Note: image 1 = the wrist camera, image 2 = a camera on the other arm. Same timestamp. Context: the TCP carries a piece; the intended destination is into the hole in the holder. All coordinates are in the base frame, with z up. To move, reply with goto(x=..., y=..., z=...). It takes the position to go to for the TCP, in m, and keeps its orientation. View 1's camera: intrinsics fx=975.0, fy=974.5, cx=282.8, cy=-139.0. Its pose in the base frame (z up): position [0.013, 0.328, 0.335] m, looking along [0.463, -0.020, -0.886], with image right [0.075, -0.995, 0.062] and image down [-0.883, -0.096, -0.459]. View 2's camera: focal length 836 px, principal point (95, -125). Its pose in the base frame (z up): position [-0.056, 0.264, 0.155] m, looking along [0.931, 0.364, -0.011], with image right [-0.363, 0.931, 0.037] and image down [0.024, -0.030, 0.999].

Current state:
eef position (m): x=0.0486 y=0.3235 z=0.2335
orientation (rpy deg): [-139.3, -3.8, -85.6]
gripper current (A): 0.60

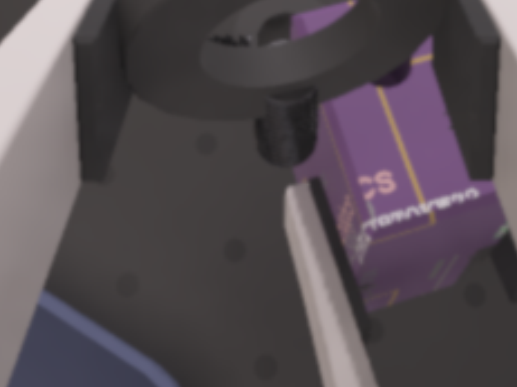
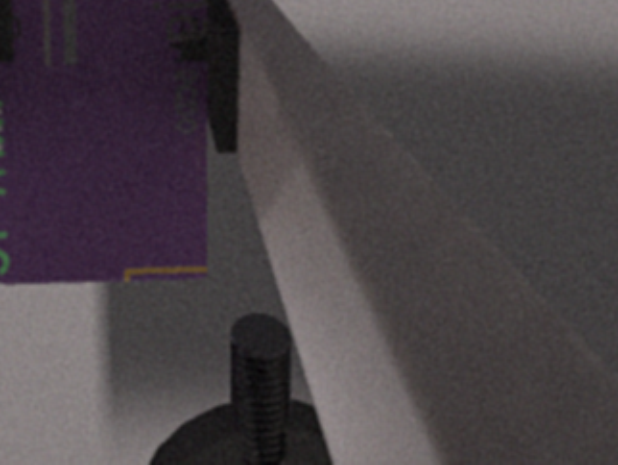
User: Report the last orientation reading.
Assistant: [-139.3, -3.8, -85.6]

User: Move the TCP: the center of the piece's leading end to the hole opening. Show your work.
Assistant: Now at x=0.0486 y=0.3235 z=0.2335
Move by x=0.0159 y=-0.0141 z=-0.0165
x: 0.0486 + 0.0159 = 0.0645
y: 0.3235 - 0.0141 = 0.3094
z: 0.2335 - 0.0165 = 0.2170
Final answer: goto(x=0.0645, y=0.3094, z=0.2170)
